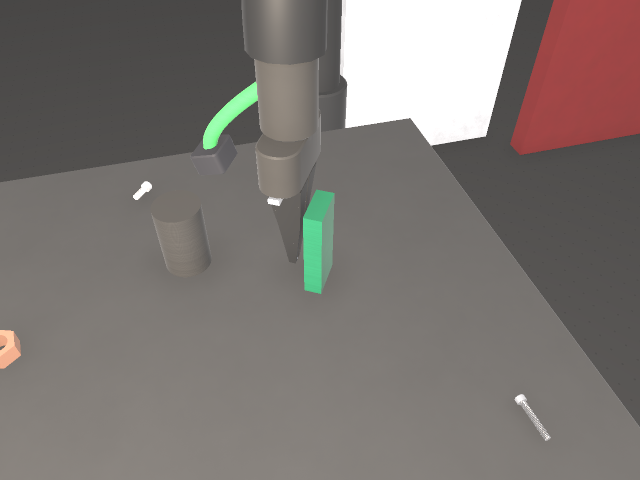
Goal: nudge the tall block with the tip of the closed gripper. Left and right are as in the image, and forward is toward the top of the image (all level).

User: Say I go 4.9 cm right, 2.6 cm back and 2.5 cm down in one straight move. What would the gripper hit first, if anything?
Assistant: The tall block
